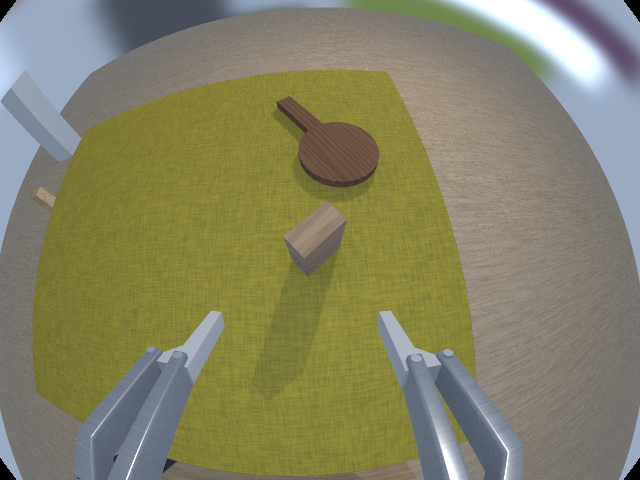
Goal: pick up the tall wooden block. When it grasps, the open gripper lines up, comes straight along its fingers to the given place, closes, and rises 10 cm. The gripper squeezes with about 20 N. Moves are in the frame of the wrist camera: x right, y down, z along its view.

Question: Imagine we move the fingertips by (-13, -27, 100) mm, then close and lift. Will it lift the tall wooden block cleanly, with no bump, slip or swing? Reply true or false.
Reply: false

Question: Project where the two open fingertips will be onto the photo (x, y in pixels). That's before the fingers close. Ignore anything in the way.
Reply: (249, 259) and (340, 258)

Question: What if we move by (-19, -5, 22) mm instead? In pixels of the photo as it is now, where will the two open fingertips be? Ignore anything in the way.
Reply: (209, 300) and (341, 302)

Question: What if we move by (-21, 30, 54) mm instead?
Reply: (227, 331) and (334, 333)

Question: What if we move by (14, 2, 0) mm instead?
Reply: (246, 325) and (402, 321)

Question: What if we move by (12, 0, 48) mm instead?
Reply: (261, 300) and (378, 298)

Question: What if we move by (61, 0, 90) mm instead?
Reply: (326, 290) and (417, 286)

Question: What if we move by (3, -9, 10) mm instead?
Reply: (233, 300) and (380, 299)

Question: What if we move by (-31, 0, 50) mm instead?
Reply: (212, 297) and (322, 299)

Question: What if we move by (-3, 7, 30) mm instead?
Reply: (235, 315) and (362, 315)
